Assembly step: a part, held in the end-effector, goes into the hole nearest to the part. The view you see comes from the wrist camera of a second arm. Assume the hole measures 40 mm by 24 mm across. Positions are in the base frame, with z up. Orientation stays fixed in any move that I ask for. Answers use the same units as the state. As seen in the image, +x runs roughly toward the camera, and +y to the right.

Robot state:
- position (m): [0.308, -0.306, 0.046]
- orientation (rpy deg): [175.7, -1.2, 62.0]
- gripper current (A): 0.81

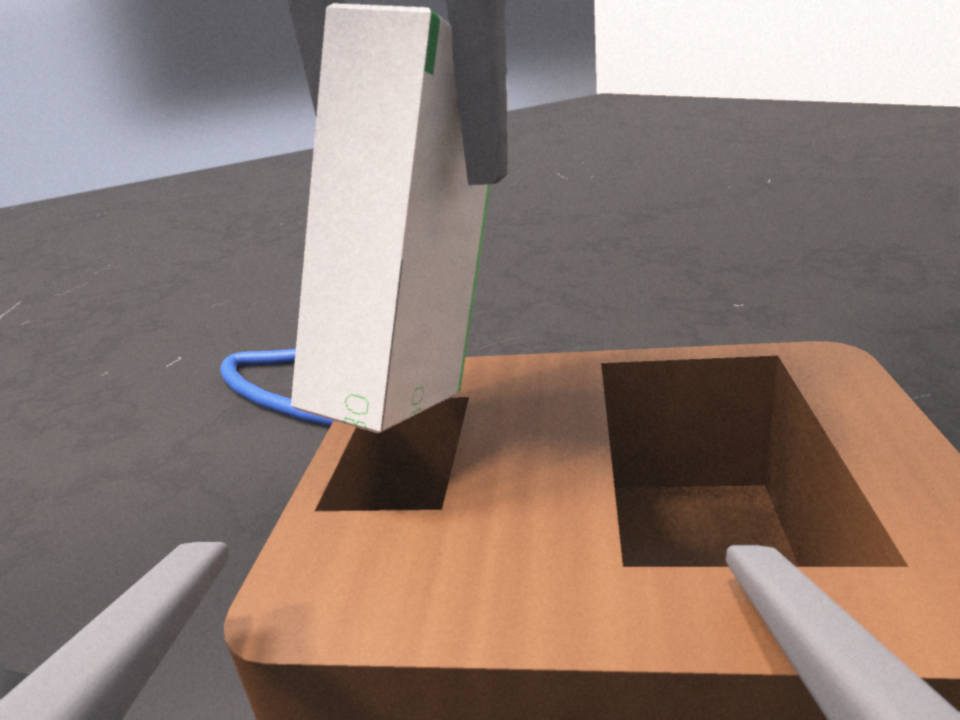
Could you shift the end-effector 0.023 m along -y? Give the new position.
[0.308, -0.329, 0.046]
